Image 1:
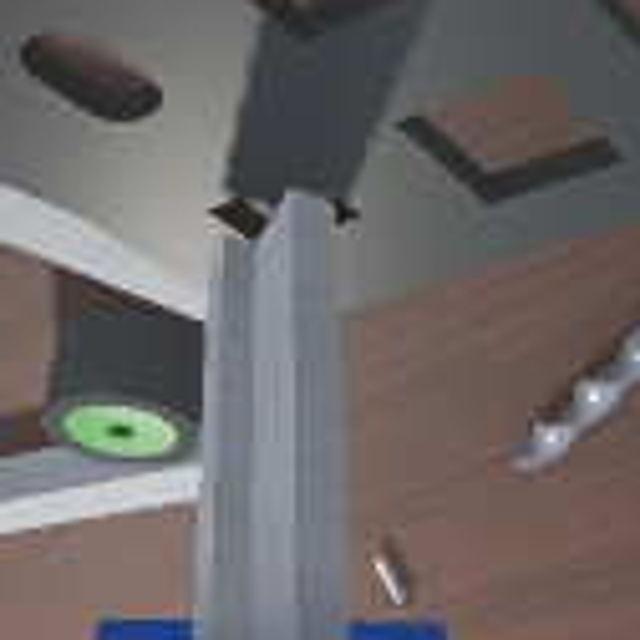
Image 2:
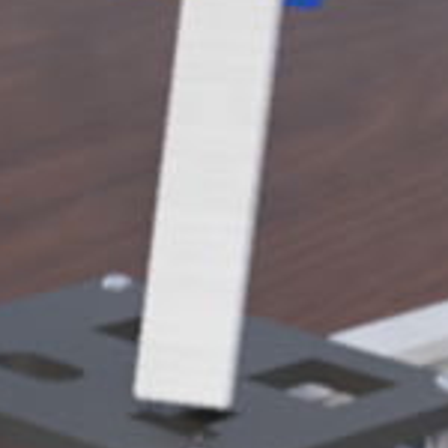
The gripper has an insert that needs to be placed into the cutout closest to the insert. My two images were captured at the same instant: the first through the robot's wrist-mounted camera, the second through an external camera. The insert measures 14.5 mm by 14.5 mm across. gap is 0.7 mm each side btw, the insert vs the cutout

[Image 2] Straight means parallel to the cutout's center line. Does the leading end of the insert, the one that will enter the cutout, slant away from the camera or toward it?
toward
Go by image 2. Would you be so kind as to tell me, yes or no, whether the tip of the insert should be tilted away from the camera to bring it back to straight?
Yes
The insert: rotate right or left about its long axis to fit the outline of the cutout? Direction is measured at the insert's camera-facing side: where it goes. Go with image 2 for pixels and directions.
Left
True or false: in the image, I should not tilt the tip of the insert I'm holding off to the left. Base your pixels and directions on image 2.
True
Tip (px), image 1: [286, 234]
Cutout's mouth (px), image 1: [295, 221]
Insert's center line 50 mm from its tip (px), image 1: [289, 545]
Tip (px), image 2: [190, 403]
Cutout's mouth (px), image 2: [194, 418]
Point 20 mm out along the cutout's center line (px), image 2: [204, 298]
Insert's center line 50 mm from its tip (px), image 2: [229, 89]
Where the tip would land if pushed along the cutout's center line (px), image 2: [189, 417]
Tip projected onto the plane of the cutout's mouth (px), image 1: [288, 218]
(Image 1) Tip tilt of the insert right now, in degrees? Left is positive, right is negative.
+4.5°
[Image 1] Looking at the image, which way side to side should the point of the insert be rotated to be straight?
Right
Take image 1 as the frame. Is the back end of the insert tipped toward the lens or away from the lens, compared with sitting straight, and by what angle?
Toward the lens, 17.6°
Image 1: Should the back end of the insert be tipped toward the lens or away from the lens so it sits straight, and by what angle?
Away from the lens, 17.6°
